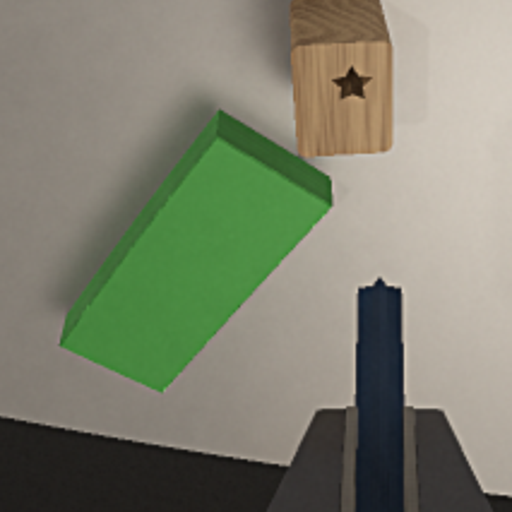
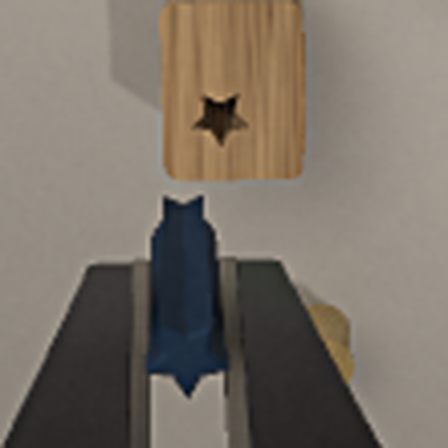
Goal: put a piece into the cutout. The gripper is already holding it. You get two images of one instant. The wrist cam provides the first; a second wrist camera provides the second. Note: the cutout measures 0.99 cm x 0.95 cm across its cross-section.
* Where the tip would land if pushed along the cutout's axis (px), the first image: (352,103)
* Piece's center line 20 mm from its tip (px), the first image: (379,377)
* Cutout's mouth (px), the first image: (352,84)
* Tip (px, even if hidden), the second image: (183,220)
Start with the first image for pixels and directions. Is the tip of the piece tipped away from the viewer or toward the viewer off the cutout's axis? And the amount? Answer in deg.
Toward, 3.4°
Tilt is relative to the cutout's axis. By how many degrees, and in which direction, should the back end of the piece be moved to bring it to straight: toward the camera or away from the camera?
3.4°, toward the camera
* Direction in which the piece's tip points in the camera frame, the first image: [0.00, -0.74, 0.68]
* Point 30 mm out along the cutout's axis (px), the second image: (207,169)
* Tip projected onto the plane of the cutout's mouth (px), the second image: (219,87)
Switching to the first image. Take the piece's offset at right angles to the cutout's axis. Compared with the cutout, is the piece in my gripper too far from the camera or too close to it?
It's too far from the camera.
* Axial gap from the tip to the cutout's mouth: 70 mm
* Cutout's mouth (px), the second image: (220,118)
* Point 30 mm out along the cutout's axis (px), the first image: (361,148)
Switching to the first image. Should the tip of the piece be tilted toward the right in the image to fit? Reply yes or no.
no
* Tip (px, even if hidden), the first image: (379,290)
